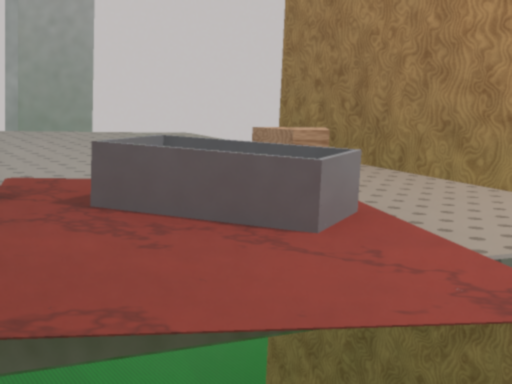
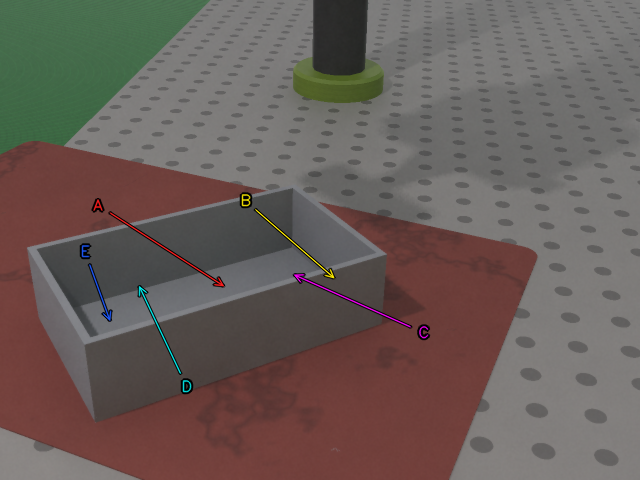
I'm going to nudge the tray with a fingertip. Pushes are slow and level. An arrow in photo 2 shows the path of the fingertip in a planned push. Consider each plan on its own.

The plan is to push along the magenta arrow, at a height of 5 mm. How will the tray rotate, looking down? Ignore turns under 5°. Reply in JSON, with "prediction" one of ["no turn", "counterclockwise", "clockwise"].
{"prediction": "counterclockwise"}

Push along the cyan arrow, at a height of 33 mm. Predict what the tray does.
It slides, and turns clockwise by about 25° (seen from above).
